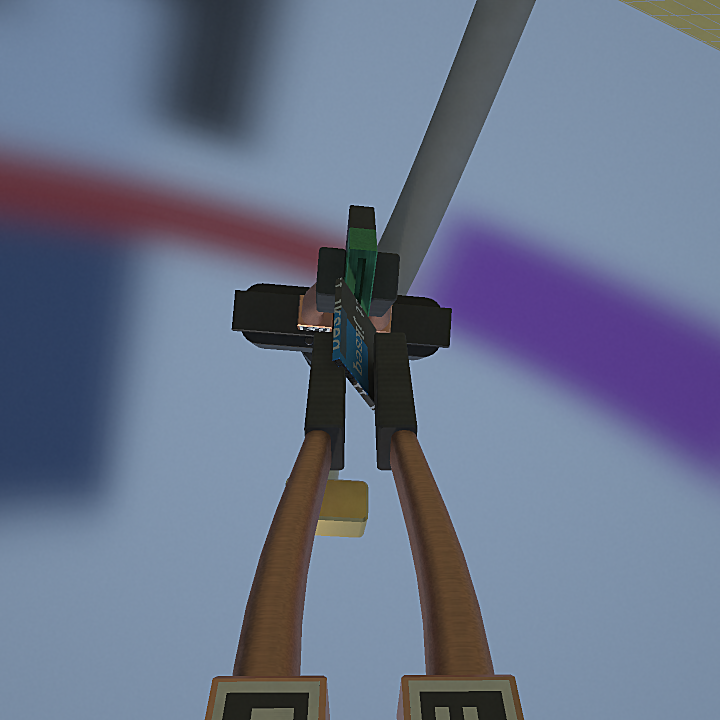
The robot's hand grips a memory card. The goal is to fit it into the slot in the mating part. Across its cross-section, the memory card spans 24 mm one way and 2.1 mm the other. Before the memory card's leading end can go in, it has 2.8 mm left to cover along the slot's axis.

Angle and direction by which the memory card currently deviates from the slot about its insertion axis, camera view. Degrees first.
32° counterclockwise

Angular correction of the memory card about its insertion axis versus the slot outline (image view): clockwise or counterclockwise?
clockwise

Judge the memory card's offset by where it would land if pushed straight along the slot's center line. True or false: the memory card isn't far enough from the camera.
False

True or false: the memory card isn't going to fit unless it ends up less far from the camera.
True

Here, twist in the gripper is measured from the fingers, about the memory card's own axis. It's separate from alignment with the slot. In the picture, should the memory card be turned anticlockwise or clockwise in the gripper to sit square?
clockwise

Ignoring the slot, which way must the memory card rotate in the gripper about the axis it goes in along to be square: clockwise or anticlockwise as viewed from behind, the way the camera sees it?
clockwise

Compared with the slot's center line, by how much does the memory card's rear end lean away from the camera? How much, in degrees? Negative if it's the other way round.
+10

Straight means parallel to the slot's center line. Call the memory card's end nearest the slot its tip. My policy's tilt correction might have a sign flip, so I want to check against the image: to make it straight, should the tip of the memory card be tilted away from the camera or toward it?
The tip should be tilted away from the camera.

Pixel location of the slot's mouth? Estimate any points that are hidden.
(358, 293)

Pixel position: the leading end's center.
(357, 305)

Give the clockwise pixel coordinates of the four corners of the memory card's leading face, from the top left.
(335, 279), (342, 276), (376, 329), (370, 331)

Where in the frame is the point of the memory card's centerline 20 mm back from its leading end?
(357, 353)

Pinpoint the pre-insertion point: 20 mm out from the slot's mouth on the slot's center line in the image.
(358, 330)

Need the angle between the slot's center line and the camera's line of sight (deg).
31

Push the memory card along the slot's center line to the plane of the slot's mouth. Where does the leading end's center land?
(357, 300)

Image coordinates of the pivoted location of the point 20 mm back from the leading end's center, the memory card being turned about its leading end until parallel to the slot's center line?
(357, 344)
